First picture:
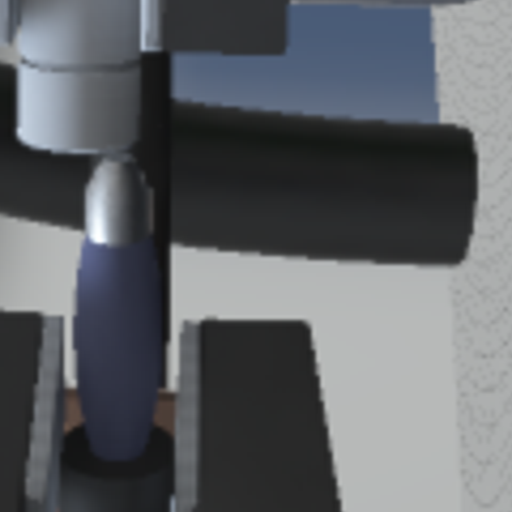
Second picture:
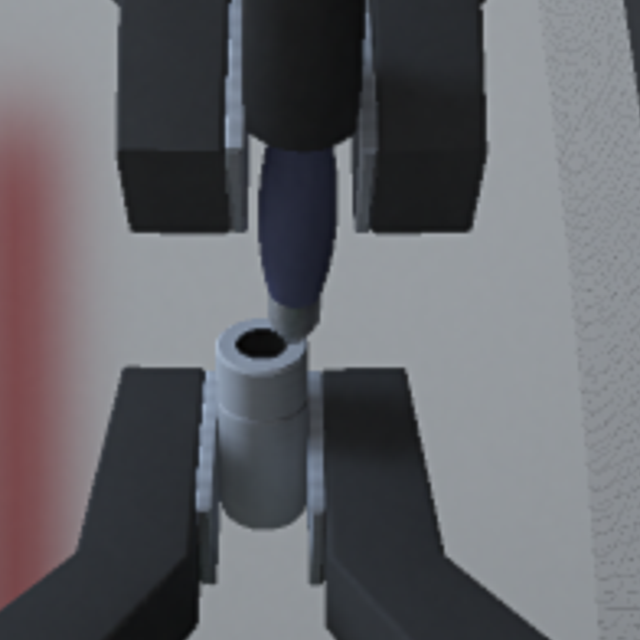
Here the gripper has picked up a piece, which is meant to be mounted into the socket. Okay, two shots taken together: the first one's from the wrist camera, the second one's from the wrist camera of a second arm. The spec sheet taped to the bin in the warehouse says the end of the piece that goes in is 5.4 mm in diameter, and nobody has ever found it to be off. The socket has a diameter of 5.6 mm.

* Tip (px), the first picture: (118, 157)
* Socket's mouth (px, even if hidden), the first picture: (78, 139)
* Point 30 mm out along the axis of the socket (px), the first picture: (69, 472)
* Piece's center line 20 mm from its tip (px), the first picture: (118, 367)
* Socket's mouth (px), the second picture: (261, 343)
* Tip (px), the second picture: (293, 336)
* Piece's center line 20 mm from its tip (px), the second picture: (298, 188)
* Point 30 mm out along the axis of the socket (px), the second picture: (258, 88)
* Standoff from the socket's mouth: 0.2 cm
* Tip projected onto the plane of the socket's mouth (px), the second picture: (293, 348)
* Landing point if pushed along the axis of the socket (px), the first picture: (119, 139)
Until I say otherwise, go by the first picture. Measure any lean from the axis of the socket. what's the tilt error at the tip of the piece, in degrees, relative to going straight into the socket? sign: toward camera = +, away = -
+8°
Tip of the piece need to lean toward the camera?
No
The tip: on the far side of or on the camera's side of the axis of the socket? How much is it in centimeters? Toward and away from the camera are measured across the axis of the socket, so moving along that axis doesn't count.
0.1 cm to the far side
